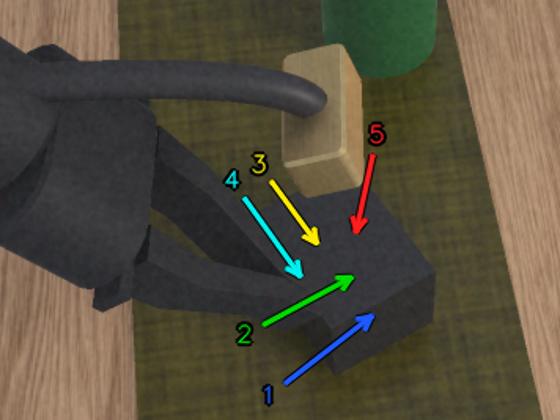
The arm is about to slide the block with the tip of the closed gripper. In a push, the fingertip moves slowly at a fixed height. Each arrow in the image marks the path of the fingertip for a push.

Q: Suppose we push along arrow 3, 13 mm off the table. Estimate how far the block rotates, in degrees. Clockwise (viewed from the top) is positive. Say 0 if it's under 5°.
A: 0
